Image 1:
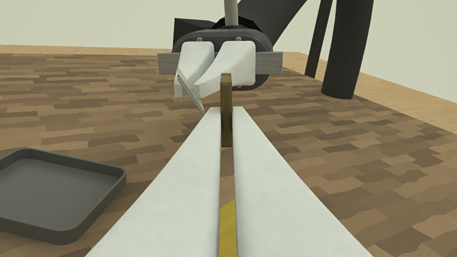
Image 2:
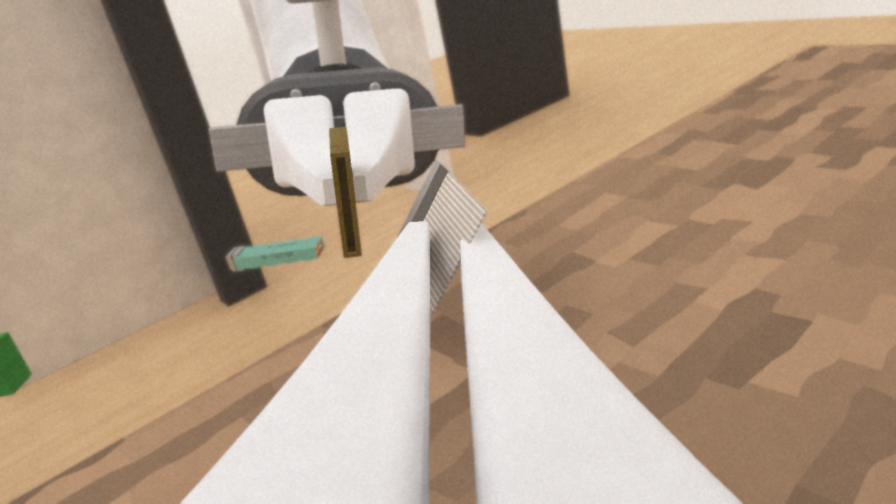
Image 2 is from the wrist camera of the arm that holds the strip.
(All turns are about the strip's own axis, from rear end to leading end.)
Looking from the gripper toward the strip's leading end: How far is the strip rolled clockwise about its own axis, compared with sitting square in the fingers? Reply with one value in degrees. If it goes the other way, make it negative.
+30.0
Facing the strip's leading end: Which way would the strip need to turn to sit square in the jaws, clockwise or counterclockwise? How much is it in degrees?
clockwise, 30.0°
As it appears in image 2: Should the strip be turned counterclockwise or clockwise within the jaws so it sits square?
counterclockwise
